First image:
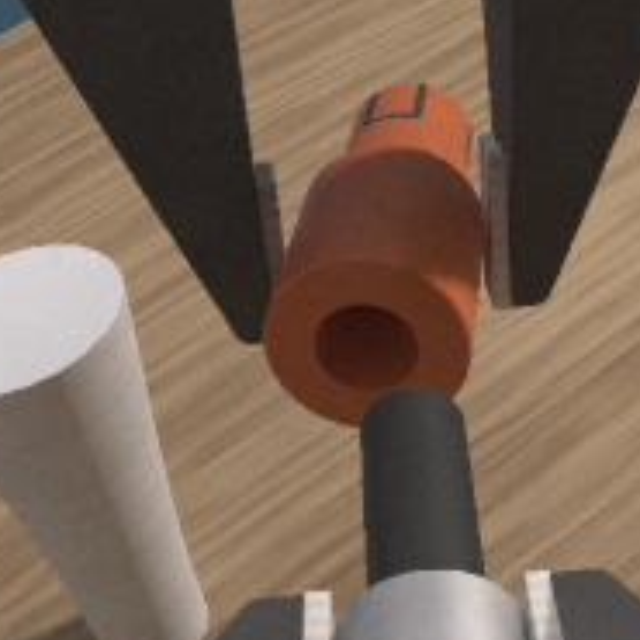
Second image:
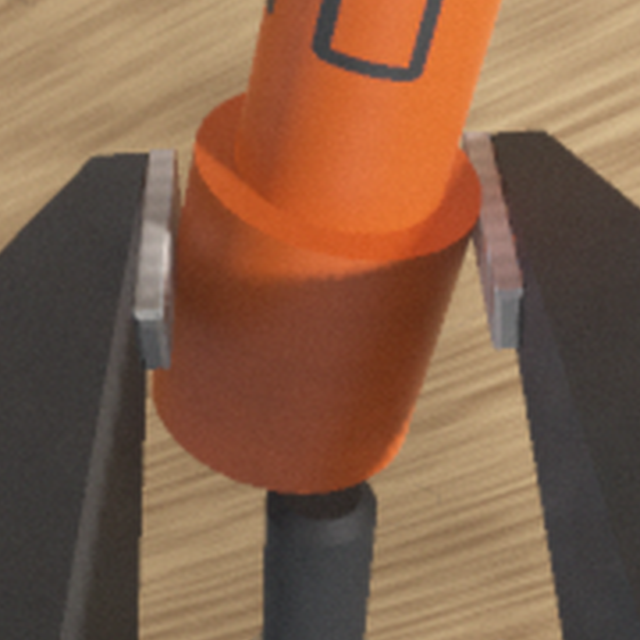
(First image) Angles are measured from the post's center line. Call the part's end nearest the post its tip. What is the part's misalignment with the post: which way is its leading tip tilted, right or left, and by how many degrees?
Left, 9 degrees
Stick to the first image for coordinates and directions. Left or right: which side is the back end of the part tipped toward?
Right
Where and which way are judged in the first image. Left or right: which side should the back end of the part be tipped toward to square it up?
Left
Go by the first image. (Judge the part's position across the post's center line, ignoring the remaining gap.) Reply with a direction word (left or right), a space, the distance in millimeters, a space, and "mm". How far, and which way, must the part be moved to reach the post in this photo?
right 4 mm
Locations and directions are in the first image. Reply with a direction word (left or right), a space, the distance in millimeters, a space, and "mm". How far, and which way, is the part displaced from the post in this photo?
left 4 mm
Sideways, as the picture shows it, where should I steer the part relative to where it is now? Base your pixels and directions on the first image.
Further right
